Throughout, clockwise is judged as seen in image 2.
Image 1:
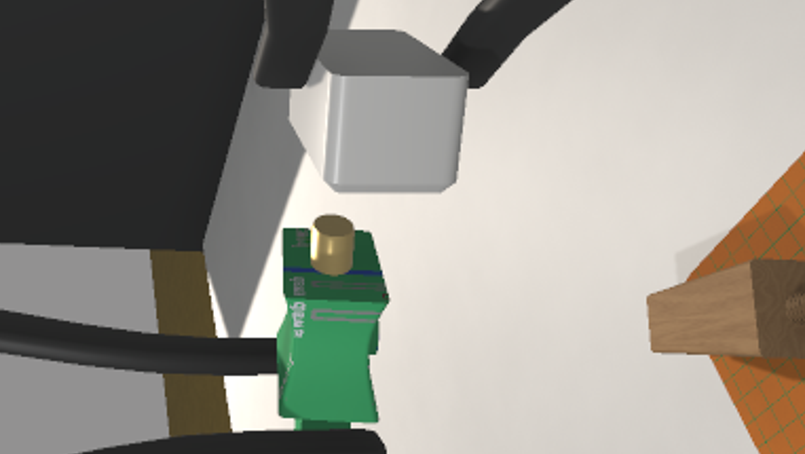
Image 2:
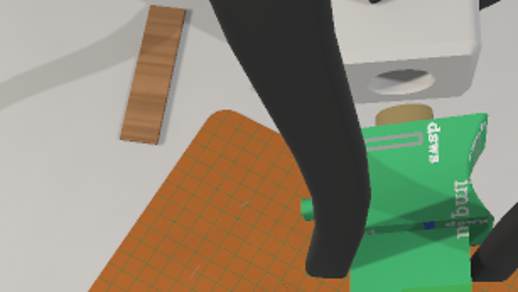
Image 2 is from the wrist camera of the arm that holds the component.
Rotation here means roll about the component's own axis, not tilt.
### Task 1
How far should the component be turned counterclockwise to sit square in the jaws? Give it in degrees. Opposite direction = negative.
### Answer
-16
